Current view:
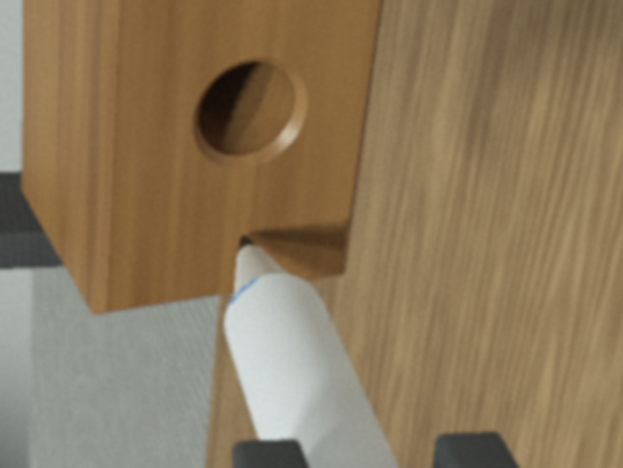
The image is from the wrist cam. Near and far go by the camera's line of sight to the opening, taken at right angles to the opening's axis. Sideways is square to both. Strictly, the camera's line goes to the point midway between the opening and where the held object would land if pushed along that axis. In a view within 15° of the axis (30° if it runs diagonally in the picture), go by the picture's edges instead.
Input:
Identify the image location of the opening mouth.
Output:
(250, 114)
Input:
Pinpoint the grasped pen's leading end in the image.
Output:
(243, 239)
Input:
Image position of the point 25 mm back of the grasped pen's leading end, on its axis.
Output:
(274, 318)
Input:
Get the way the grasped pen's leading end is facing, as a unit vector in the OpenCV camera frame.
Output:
[-0.11, -0.46, 0.88]
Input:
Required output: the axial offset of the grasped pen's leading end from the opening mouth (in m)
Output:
0.0022
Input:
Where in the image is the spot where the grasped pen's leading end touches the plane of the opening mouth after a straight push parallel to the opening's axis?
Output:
(237, 229)
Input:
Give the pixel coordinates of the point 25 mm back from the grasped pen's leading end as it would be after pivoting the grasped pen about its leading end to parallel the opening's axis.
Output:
(329, 360)
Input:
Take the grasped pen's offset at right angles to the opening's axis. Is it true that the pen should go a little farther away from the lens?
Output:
No
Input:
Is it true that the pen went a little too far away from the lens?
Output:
Yes
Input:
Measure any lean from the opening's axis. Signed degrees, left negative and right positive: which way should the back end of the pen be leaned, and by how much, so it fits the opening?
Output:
+4°
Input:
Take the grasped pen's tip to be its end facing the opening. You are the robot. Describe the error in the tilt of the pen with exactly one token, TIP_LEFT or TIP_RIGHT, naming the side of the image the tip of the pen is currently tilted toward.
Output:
TIP_RIGHT
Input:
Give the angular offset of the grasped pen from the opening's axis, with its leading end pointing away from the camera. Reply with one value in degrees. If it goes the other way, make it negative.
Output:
20
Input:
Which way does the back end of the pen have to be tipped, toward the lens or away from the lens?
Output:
Away from the lens
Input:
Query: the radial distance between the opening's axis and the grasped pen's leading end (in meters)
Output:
0.0154
